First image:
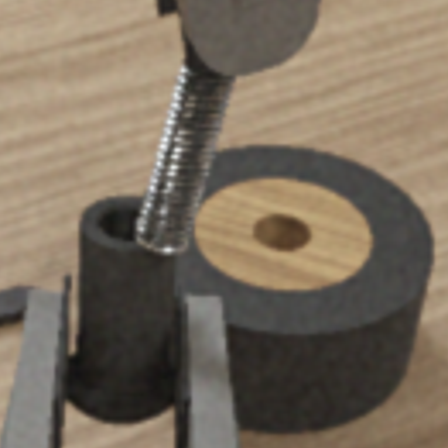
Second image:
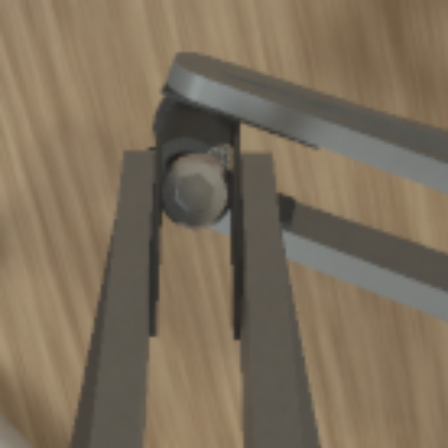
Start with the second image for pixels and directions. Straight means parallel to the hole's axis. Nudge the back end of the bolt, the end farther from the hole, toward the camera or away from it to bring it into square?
Away from it

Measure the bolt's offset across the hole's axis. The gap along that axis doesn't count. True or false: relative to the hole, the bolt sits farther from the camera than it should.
False

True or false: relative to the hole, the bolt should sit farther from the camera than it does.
True

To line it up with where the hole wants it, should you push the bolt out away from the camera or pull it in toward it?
Push out

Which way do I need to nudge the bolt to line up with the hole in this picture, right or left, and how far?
Left, 5.3 mm

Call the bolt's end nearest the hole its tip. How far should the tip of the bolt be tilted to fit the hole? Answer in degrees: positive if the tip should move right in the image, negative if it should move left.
-6°
